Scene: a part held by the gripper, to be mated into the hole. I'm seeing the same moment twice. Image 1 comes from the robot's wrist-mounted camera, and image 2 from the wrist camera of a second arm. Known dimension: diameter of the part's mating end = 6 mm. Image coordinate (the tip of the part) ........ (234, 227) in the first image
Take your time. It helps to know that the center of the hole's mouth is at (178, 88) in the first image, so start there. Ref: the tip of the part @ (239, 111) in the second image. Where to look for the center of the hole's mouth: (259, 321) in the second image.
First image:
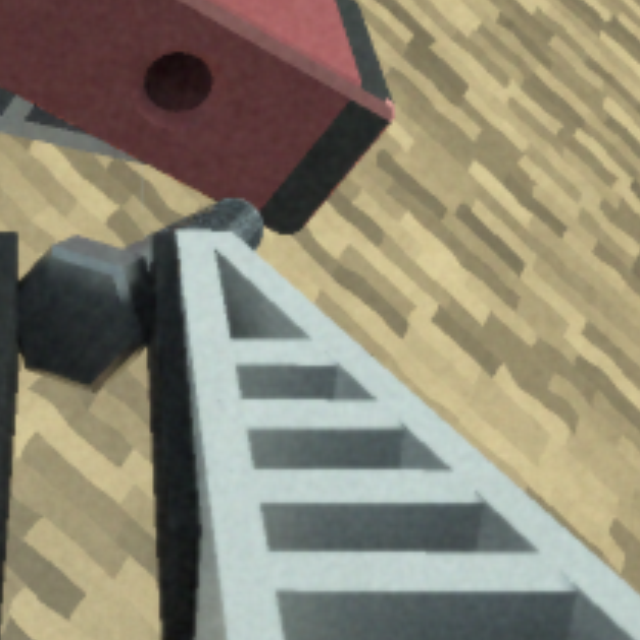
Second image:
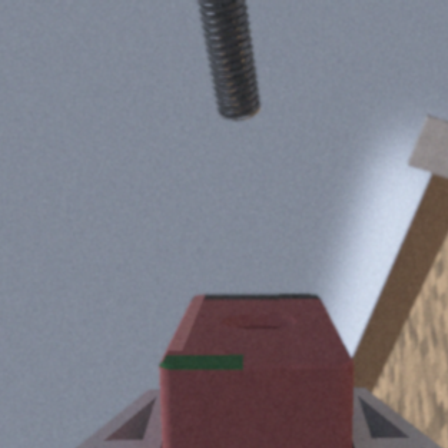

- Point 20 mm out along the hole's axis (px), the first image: (189, 187)
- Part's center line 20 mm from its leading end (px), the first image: (164, 267)
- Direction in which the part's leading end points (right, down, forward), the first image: [0.35, -0.10, 0.93]
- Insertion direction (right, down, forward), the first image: [-0.03, -0.51, 0.86]
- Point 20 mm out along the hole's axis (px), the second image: (258, 172)
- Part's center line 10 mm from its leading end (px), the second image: (227, 35)
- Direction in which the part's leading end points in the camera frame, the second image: [0.13, 0.70, 0.70]
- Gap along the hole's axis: 27.9 mm
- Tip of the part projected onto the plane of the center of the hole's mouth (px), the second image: (242, 316)
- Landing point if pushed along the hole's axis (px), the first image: (213, 84)
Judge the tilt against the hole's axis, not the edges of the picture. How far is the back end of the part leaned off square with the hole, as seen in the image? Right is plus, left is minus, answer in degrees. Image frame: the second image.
-8°
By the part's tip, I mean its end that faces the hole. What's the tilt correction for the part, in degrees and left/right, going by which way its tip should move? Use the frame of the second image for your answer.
8° left
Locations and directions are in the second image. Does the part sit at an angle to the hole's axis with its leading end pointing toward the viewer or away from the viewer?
Away
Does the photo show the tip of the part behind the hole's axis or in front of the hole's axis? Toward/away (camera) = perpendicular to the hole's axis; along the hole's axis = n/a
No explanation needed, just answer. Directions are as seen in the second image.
Behind
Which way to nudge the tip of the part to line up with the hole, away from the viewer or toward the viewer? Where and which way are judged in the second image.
Toward
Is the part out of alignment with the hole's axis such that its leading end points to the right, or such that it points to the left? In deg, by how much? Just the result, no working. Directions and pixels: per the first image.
18° right
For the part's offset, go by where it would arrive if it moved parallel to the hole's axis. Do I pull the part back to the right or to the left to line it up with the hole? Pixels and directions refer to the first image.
left
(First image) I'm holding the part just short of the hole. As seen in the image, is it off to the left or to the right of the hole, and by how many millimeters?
To the right, 3.8 mm
